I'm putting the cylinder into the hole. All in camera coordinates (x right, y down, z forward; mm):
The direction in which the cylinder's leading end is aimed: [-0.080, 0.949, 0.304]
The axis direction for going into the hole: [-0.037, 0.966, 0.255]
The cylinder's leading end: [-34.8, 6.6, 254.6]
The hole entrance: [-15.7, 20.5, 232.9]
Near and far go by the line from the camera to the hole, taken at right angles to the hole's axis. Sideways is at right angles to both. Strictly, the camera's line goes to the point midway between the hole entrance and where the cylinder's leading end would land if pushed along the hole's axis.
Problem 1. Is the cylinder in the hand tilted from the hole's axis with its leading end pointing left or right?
Left

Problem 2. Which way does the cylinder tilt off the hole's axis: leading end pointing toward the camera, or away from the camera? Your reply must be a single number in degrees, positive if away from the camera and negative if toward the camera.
+3.2

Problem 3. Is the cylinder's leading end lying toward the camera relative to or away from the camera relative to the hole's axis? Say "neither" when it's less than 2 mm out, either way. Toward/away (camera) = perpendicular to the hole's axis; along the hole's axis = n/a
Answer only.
Away

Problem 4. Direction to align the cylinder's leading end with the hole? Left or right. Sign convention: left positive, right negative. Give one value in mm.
-16.9
